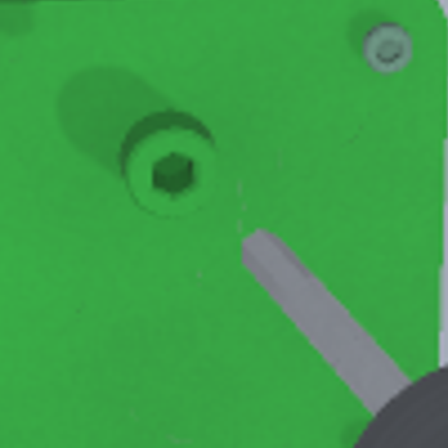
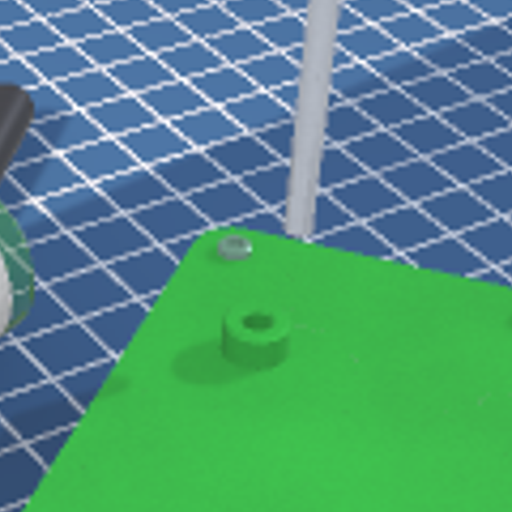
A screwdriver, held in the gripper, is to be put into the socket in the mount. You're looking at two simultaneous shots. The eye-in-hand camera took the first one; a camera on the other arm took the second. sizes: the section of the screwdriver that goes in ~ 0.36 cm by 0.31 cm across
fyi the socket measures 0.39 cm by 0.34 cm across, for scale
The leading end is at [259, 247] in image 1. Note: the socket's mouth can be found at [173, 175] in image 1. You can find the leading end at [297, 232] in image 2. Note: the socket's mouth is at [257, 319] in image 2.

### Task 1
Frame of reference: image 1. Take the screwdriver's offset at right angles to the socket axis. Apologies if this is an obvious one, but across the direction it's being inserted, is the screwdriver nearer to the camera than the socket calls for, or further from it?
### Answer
further

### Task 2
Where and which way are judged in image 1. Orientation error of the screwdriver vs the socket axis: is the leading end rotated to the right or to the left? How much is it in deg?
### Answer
11 degrees left

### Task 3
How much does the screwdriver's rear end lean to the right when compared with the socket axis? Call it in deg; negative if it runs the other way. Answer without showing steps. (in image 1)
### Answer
11

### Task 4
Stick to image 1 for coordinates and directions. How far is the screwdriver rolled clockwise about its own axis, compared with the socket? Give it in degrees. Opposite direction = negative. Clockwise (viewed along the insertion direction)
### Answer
0

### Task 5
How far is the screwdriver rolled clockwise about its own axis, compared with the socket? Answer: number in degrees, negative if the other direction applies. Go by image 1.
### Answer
0
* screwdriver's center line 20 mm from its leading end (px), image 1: [353, 354]
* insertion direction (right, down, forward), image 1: [-0.15, -0.42, 0.89]
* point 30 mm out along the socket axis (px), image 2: [271, 100]
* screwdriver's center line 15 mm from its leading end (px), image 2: [311, 113]
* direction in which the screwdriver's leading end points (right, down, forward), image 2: [-0.11, 0.94, 0.32]
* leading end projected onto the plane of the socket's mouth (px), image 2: [292, 298]
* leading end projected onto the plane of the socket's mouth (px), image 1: [242, 200]

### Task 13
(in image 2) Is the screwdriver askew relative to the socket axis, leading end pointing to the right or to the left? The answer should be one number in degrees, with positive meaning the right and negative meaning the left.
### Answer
-2

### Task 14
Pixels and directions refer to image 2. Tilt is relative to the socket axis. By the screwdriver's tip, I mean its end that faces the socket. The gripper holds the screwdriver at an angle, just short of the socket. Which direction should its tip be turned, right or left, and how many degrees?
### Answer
Right, 2 degrees
